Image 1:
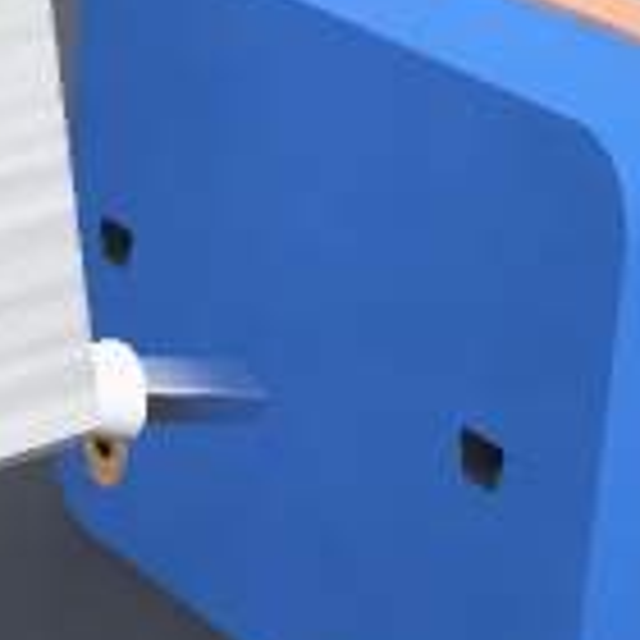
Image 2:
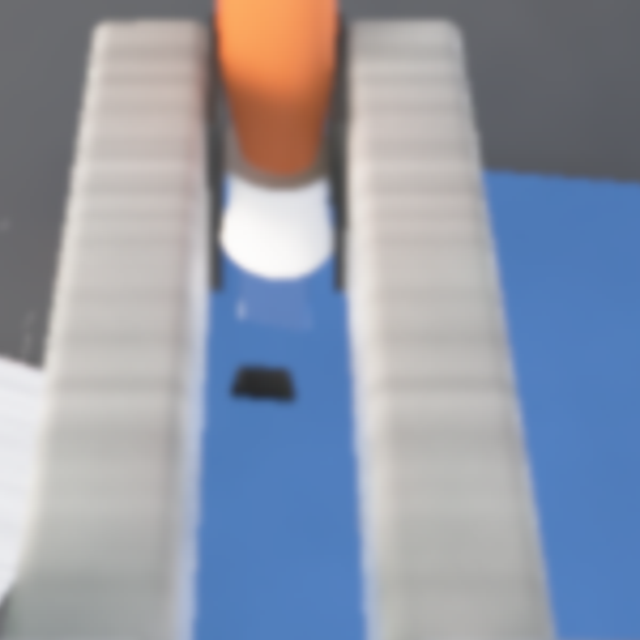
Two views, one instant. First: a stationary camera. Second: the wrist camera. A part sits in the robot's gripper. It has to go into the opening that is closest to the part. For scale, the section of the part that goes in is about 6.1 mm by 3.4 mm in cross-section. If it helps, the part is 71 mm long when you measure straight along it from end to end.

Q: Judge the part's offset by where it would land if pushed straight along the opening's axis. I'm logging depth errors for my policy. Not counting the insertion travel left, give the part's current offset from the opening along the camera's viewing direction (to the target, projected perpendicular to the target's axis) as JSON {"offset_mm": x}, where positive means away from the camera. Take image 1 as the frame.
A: {"offset_mm": -2.4}

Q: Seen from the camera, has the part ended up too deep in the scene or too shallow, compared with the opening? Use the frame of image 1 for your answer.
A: Too shallow

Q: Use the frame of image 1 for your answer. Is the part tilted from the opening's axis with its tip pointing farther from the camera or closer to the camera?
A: farther

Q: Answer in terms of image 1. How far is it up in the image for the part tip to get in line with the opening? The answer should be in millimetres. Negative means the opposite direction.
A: -7.3

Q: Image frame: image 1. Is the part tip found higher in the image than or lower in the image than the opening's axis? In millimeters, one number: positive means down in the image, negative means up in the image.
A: -7.3

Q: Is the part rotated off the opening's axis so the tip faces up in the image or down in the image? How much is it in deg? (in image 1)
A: down, 5°
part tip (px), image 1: (247, 393)
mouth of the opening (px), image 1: (480, 461)
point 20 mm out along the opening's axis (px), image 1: (267, 483)
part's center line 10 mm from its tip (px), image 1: (139, 391)
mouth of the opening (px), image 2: (263, 383)
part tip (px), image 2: (278, 310)
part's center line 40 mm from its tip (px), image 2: (277, 30)
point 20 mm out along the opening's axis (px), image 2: (277, 257)
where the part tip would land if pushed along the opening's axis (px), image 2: (262, 451)
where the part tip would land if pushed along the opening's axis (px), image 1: (488, 370)
